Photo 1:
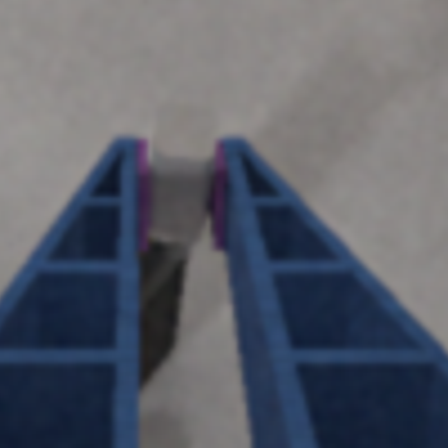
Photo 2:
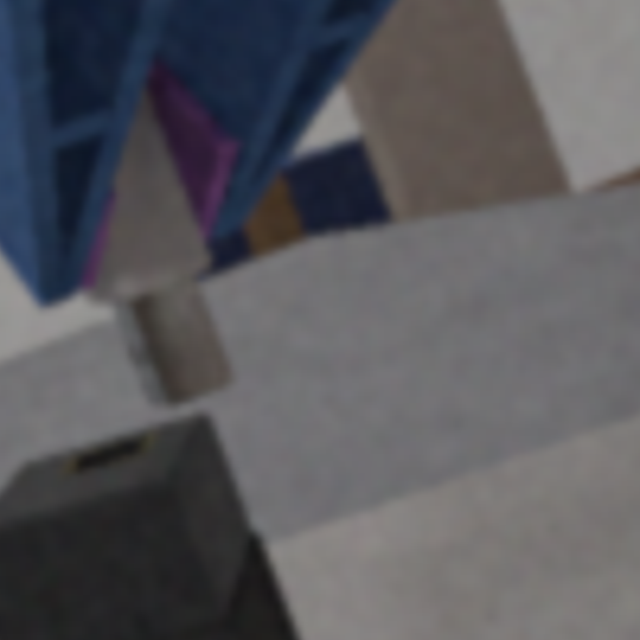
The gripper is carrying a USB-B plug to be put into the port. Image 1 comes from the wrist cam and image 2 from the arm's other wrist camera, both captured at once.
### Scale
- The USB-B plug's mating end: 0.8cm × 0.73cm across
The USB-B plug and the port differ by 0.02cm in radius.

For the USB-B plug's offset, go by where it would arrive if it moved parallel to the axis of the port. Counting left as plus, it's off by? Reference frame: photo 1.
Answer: -10.3 mm

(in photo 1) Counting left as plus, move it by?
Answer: 10.3 mm

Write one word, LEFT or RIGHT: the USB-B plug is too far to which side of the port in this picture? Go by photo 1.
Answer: RIGHT

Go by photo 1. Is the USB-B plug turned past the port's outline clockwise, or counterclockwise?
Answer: counterclockwise
